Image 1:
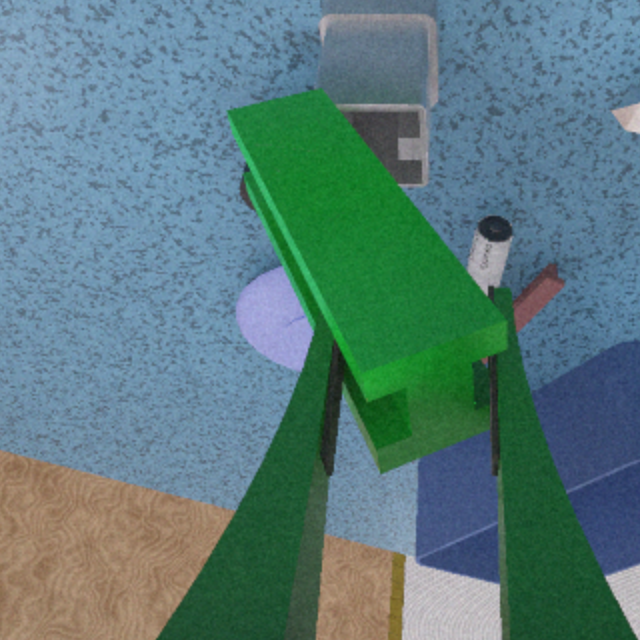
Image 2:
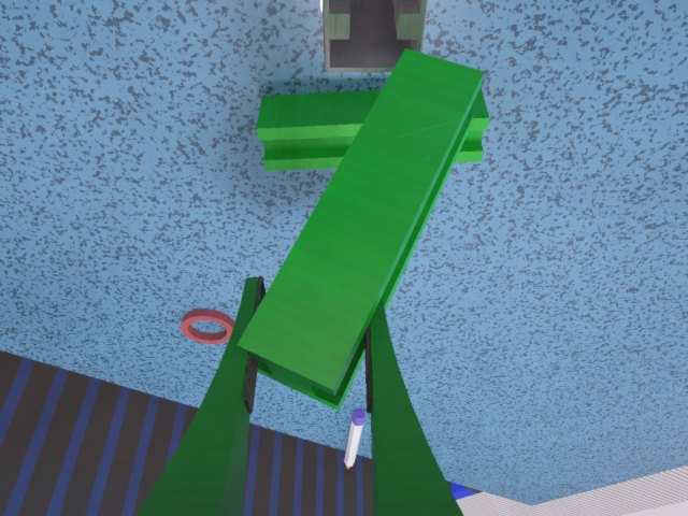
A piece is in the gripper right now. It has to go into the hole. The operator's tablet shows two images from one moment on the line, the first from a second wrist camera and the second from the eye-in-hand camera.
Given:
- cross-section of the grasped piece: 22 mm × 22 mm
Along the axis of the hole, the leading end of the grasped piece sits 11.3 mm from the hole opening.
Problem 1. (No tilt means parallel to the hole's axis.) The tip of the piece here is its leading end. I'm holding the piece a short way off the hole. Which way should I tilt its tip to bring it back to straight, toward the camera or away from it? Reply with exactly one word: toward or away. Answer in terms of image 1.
toward
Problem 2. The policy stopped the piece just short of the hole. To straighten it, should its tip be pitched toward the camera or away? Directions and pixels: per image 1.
Its tip should be pitched toward the camera.
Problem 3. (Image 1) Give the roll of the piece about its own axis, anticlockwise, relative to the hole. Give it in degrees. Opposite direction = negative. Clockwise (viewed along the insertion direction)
0
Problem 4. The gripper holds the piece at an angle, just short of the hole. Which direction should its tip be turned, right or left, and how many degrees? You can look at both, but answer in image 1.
Right, 21 degrees
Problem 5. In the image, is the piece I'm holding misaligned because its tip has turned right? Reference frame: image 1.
No
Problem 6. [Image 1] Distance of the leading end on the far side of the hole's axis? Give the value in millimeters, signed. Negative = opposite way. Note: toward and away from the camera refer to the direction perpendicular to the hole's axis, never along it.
-8
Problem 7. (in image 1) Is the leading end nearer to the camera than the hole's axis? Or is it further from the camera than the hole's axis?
nearer
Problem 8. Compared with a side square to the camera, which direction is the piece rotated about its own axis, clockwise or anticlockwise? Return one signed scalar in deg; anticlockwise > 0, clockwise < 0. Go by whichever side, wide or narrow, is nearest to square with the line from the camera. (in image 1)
-17
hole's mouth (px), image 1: [372, 149]
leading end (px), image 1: [284, 141]
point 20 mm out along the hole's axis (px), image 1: [366, 205]
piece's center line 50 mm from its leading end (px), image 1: [352, 254]
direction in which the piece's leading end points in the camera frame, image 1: [-0.43, -0.53, 0.73]
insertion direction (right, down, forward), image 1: [0.00, -0.77, 0.63]
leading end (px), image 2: [439, 89]
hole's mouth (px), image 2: [374, 26]
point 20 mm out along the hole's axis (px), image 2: [376, 66]
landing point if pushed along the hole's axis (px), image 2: [435, 67]
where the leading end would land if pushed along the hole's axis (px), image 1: [291, 110]
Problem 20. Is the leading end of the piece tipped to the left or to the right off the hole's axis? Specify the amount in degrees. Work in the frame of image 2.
right, 28°
